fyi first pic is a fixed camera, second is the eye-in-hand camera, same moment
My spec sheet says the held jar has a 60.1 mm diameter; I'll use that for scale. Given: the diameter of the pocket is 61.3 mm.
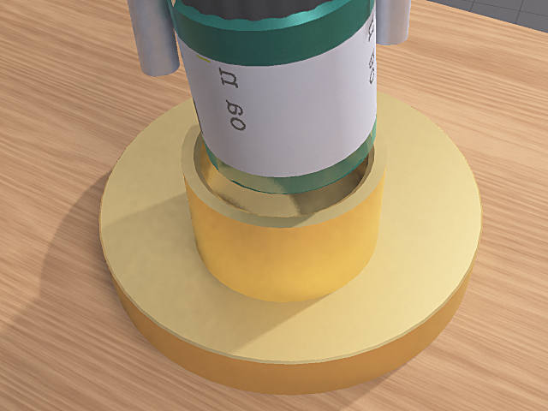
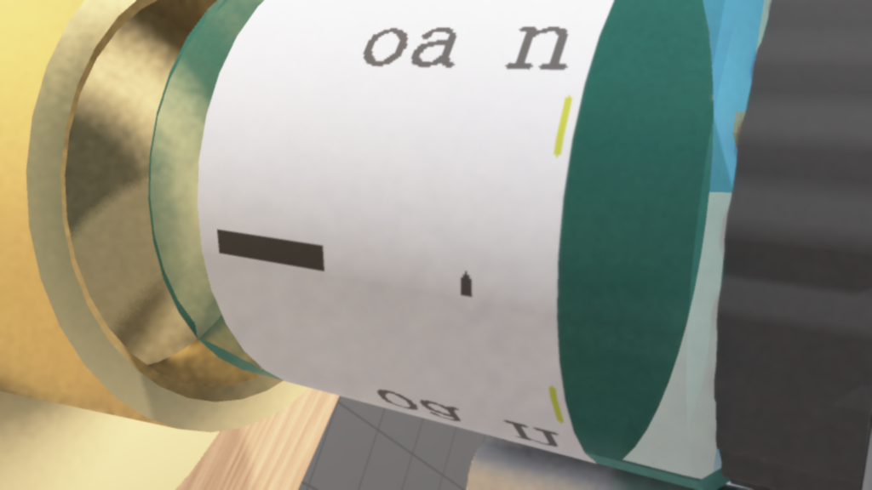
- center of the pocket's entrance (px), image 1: [283, 148]
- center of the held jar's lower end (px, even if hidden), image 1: [290, 133]
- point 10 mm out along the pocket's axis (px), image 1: [283, 128]
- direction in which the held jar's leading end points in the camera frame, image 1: [0.11, 0.64, 0.76]
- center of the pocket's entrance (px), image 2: [248, 190]
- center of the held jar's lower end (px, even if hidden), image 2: [297, 176]
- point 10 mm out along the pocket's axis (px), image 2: [298, 190]
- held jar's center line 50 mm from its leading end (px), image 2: [617, 209]
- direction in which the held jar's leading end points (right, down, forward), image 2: [-0.86, -0.12, 0.49]
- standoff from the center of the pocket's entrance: 9 mm
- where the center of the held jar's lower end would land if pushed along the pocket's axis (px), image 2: [255, 176]
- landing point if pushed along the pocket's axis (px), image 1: [290, 150]

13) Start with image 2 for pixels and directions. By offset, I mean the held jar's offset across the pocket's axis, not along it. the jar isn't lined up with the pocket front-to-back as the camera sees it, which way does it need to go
forward, toward the camera

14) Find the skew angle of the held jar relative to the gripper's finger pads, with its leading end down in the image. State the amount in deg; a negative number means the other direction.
-5

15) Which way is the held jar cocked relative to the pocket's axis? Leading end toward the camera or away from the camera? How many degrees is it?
0 degrees

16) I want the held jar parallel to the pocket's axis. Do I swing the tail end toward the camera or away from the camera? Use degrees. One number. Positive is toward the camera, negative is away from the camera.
0
